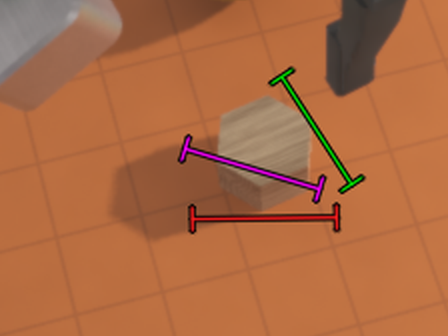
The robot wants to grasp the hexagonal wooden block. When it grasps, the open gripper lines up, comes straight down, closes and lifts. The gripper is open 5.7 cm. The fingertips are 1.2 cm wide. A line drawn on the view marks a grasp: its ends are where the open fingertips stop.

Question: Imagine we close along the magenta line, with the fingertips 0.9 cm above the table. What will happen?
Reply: It's held firmly, and lifts cleanly.
